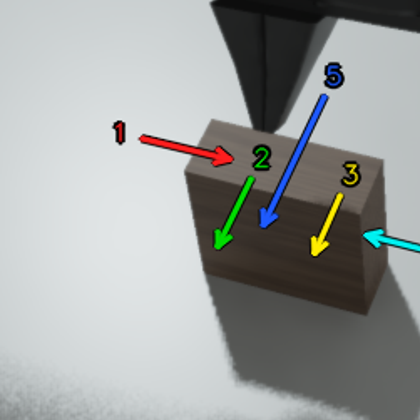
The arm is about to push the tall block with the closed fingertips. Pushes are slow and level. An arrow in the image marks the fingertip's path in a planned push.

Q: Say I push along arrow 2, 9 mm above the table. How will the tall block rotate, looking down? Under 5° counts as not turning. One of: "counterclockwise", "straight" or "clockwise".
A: counterclockwise

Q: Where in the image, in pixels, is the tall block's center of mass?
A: (290, 218)

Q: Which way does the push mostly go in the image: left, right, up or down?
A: down

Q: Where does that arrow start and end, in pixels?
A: From (251, 178) to (217, 246)
